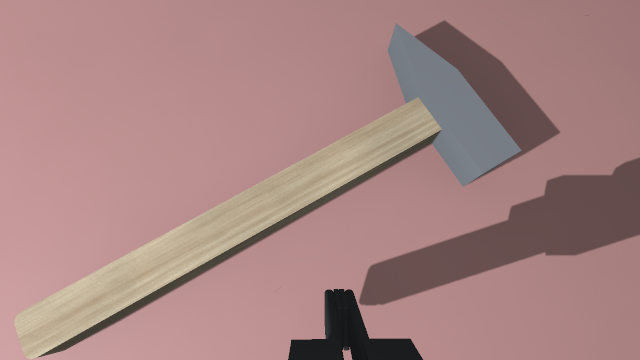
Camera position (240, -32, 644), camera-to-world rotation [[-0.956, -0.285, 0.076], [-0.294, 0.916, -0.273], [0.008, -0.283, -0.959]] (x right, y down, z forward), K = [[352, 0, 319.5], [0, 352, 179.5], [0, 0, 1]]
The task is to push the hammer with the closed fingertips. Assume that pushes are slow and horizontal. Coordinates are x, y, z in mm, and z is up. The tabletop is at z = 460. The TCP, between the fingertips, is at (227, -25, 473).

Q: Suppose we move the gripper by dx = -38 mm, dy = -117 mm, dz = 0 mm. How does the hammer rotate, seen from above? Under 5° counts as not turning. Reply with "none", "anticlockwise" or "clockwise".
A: anticlockwise

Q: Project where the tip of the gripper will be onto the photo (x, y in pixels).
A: (467, 110)

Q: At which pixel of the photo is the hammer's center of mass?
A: (423, 126)

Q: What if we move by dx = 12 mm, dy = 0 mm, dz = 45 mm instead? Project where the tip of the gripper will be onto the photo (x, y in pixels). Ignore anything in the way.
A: (312, 303)
